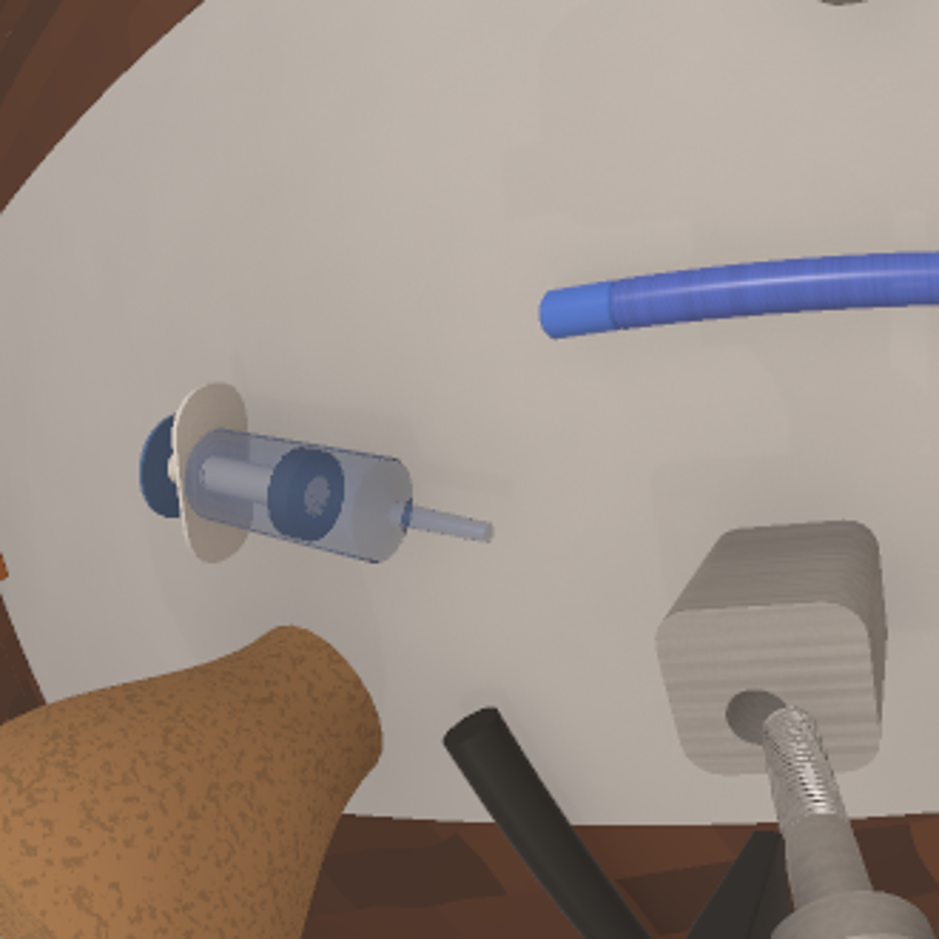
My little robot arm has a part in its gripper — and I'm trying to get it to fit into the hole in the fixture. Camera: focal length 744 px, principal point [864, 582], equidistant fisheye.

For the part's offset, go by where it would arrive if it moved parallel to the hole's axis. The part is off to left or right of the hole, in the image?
Right

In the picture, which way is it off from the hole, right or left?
right

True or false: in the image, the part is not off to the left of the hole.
True

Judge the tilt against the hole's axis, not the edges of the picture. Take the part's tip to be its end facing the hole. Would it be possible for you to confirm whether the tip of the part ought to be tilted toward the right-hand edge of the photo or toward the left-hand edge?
It ought to be tilted toward the right-hand edge.

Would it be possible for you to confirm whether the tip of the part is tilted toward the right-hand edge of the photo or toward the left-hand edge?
It is tilted toward the left-hand edge.

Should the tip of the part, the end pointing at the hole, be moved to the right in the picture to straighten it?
Yes

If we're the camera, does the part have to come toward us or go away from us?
away from us

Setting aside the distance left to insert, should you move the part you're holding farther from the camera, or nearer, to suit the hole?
Farther

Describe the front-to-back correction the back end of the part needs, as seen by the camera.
Leaning away from the camera
